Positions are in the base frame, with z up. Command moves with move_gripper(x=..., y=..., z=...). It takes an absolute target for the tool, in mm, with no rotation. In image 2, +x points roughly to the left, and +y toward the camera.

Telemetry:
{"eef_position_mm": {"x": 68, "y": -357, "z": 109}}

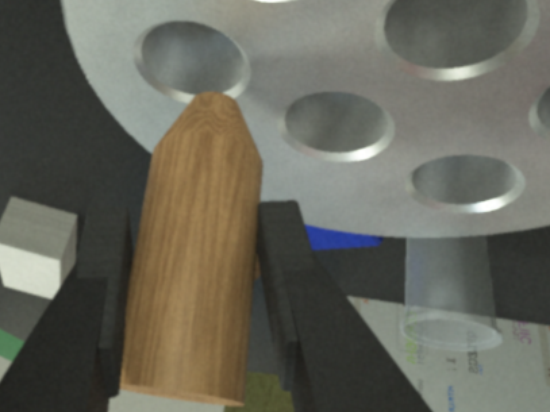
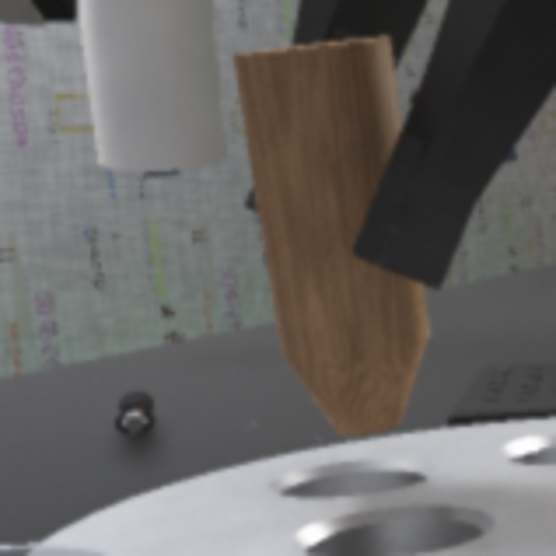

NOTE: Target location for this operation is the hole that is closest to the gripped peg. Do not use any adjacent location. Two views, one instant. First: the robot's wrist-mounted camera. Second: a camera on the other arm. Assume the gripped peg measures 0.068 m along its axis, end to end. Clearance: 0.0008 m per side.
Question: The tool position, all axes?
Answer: {"x": 68, "y": -357, "z": 109}
